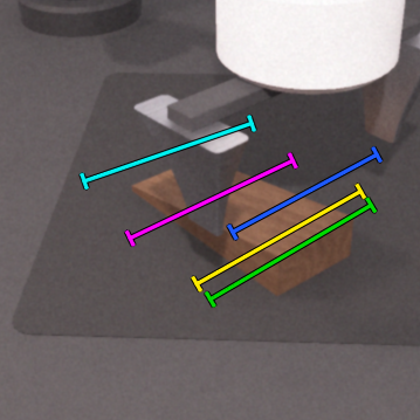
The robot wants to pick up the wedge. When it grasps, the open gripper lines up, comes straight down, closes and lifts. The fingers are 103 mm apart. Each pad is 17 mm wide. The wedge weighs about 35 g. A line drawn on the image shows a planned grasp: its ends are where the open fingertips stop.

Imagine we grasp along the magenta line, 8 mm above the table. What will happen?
It's held firmly, and lifts cleanly.
